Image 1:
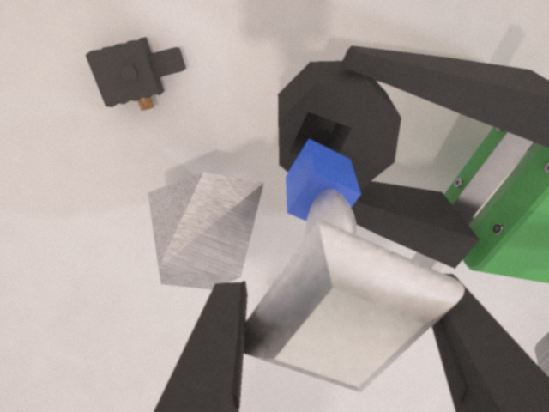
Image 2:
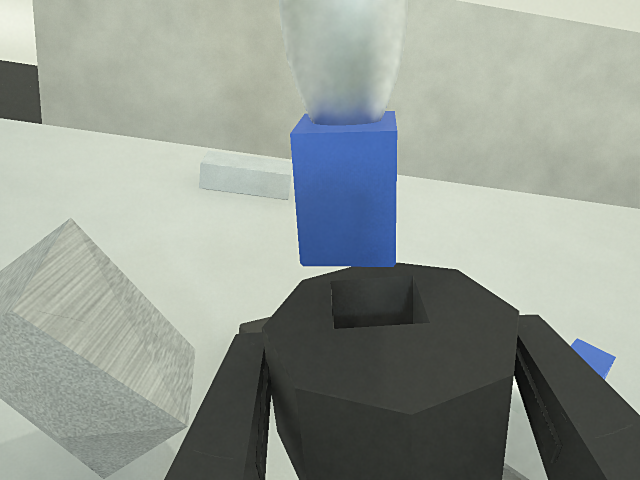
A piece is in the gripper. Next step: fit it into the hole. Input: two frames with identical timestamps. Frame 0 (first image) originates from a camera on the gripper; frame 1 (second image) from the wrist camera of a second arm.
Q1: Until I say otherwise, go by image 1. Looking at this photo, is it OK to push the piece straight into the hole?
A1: No. Turn the piece 7° counterclockwise, as seen from its tail end. Shift the piece 2.5 mm right and 3.8 mm towards the camera. Then guide it straight in.
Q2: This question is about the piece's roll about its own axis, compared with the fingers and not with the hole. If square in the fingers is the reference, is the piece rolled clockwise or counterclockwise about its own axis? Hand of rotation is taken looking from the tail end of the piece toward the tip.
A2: Clockwise
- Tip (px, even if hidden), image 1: x=317, y=166
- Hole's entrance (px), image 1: x=319, y=140
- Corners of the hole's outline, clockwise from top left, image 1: x=307, y=111, x=352, y=128, x=331, y=167, x=288, y=152
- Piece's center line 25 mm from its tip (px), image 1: x=323, y=206
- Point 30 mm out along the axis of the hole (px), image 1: x=328, y=183
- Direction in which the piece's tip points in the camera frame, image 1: [0.00, -0.55, 0.83]
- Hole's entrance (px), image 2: x=376, y=300
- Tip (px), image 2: x=350, y=247
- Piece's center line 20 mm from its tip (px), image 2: x=346, y=142
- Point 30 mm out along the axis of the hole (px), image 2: x=371, y=152
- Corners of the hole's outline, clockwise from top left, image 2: x=330, y=281, x=413, y=275, x=429, y=322, x=332, y=329
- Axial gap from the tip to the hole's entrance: 12.0 mm
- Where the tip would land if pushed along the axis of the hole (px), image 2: x=353, y=301
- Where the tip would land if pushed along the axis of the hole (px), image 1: x=314, y=150
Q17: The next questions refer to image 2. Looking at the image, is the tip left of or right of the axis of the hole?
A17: Left
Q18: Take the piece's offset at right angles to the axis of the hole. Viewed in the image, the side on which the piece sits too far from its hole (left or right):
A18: Left
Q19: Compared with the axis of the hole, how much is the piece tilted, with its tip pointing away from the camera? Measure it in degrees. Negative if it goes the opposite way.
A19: -1
